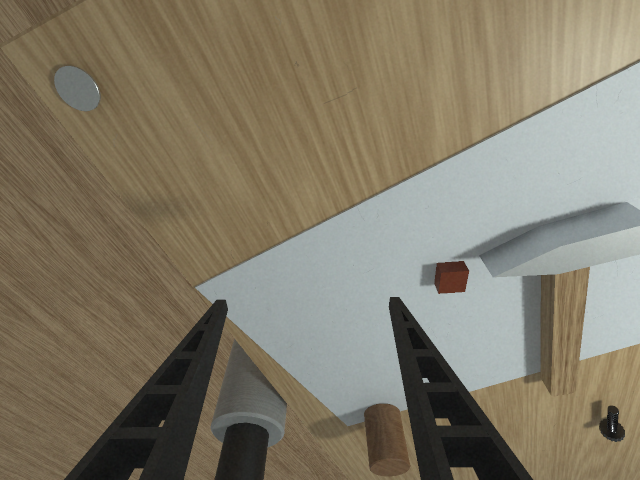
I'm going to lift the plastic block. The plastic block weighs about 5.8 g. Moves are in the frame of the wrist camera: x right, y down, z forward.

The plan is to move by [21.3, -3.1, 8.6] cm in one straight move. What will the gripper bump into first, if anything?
The hammer
